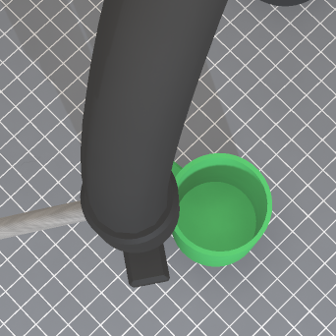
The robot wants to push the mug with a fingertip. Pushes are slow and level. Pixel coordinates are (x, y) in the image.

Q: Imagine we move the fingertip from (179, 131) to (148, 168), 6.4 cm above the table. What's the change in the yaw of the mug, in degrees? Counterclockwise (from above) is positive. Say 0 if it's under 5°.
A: 25
